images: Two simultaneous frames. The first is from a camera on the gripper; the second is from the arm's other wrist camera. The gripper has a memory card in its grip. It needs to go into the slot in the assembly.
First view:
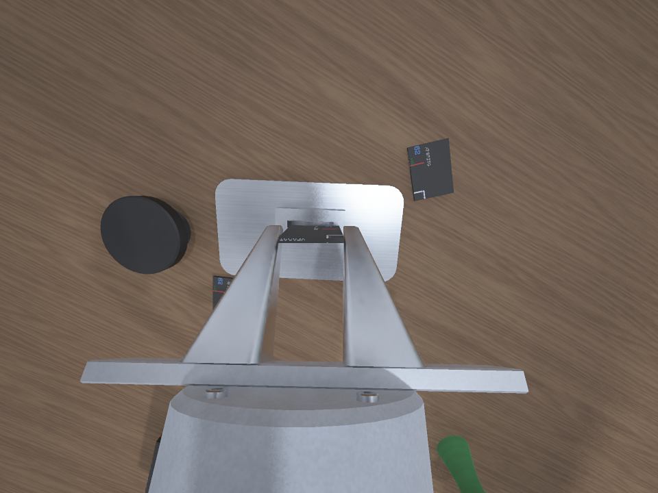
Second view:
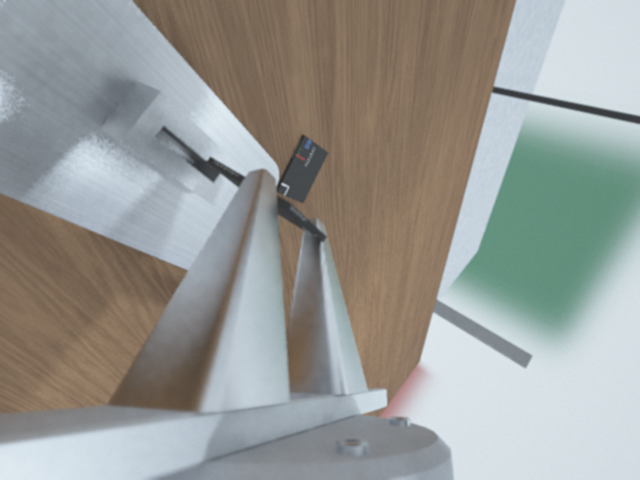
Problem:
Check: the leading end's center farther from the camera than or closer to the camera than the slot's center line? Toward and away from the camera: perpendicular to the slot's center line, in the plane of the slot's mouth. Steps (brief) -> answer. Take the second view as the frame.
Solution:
Leading end at (233, 179), slot at (191, 157)
Gap along the axis ≈ 16.7 mm
Pushed straight in, it lands at (203, 162)
Its miss has a component of 12.2 px farther from the camera
Scale that way ≈ 2.71 px/mm
Offset = 12.2 / 2.71 = 4.5 mm
Answer: Farther

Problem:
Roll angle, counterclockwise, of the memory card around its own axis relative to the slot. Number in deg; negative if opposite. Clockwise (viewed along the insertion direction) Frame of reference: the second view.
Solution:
2

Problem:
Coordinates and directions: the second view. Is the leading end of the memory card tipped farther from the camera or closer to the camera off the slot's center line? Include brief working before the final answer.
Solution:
Leading end at (233, 179)
30 mm back along its center line: (303, 222)
If it were straight, that would be at (301, 219)
The difference has a component of 3.6 px farther from the camera
At about 2.22 px/mm, that's 3.6 / 2.22 = 1.6 mm
Its rear end leans asin(1.6 / 30) = 3° that way, so its leading end points closer to the camera
Answer: Closer
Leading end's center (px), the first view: (314, 227)
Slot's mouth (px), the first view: (309, 225)
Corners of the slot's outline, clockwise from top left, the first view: (287, 220), (333, 222), (332, 229), (287, 227)
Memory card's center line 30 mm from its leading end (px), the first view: (311, 239)
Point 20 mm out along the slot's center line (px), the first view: (305, 230)
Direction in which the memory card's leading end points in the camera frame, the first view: [-0.03, -0.24, 0.97]
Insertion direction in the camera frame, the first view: [0.02, -0.24, 0.97]
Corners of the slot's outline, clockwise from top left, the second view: (164, 126), (221, 173), (214, 182), (156, 137)
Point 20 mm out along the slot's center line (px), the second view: (228, 178)
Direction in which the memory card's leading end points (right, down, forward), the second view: [-0.75, -0.46, 0.48]
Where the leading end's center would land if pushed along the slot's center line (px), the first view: (317, 223)
